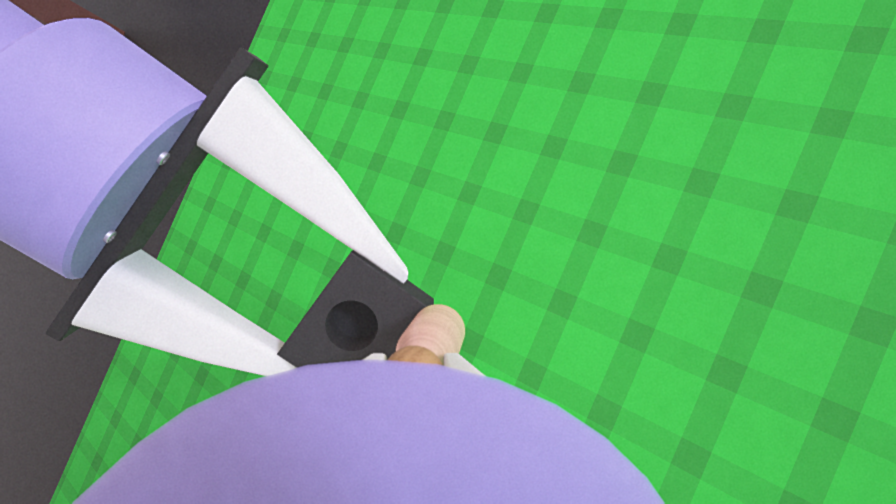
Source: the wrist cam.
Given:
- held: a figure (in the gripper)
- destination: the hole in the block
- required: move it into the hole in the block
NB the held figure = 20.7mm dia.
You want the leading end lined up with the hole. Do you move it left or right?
Left
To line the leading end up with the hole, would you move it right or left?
Left
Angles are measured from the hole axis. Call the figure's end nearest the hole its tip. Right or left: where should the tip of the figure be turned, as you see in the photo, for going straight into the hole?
left
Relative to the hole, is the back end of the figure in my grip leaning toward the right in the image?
No
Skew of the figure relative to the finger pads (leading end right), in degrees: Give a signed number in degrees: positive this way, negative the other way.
9
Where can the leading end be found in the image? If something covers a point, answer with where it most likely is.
(438, 329)
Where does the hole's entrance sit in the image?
(351, 325)
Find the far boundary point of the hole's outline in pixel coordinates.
(345, 350)
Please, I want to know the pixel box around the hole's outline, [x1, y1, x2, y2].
[325, 300, 377, 351]
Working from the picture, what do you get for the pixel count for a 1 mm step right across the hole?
2.5
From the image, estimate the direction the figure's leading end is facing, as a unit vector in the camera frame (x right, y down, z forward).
[0.14, -0.14, 0.98]
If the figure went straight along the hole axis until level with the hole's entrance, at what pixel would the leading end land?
(438, 326)
